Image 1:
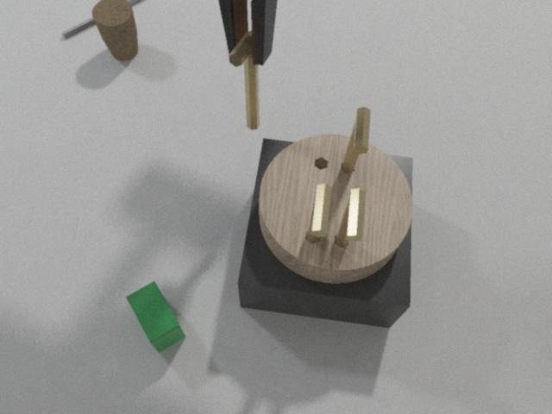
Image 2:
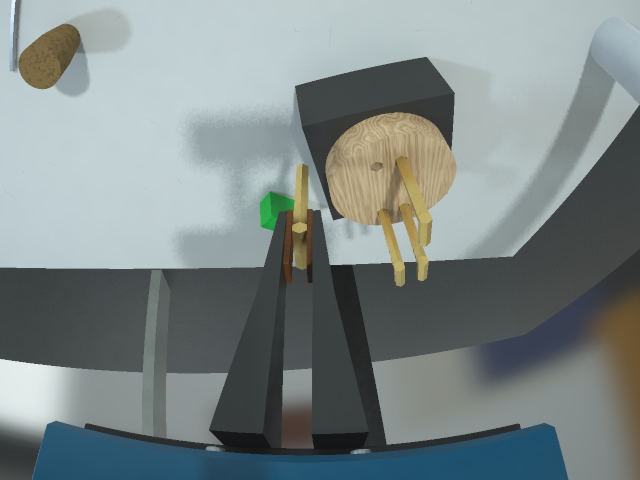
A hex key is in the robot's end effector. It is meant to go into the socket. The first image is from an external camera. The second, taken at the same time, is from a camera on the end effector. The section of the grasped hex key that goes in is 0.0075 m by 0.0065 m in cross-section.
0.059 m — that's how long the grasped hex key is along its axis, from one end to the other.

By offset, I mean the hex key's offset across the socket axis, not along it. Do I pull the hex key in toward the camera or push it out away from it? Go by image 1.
Pull it in toward the camera, 18.6 mm.

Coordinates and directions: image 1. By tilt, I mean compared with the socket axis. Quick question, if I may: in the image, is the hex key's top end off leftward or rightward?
It is off 2.8° leftward.

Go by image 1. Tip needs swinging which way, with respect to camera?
Away from the camera.

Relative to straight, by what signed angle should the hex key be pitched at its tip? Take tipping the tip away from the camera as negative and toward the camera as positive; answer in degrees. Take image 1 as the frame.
-14.5°

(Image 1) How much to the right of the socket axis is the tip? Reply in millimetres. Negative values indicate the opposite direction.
-40.9

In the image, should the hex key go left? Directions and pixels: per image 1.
No

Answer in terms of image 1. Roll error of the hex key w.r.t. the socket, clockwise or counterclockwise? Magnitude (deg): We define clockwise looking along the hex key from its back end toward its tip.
12.2° clockwise

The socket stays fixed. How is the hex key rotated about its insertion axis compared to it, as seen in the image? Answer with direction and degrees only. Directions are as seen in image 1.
clockwise 12.2 degrees
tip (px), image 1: [253, 126]
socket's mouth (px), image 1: [321, 163]
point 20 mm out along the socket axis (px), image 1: [325, 143]
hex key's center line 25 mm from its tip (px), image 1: [251, 90]
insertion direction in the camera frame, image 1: [-0.04, 0.44, 0.90]
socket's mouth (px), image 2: [376, 167]
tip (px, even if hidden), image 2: [302, 168]
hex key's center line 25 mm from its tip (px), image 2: [301, 194]
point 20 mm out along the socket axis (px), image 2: [385, 191]
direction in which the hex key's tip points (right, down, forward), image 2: [-0.01, -0.67, 0.74]
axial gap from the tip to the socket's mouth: 3.4 mm
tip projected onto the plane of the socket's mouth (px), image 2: [302, 164]
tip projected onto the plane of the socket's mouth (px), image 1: [253, 130]
